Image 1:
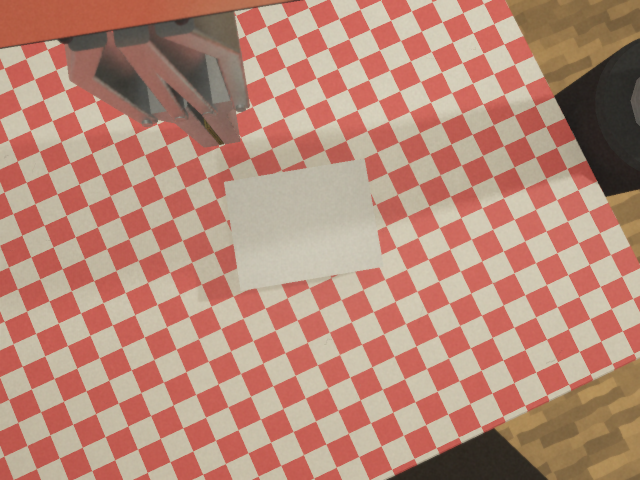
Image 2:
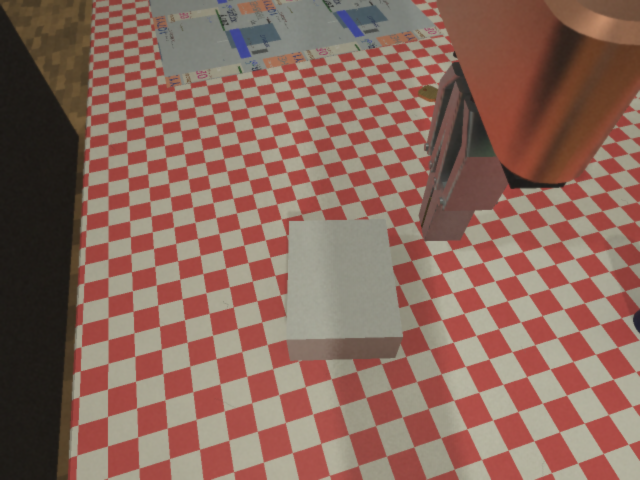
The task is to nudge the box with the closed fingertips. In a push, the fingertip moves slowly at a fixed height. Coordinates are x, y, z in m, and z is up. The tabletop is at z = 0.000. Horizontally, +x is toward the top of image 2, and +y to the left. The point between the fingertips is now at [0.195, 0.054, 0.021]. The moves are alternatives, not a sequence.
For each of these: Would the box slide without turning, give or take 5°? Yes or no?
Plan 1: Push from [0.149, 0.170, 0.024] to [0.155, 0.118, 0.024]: Yes
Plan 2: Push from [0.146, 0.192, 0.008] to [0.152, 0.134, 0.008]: Yes
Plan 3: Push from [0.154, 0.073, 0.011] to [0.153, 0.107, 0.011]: Yes
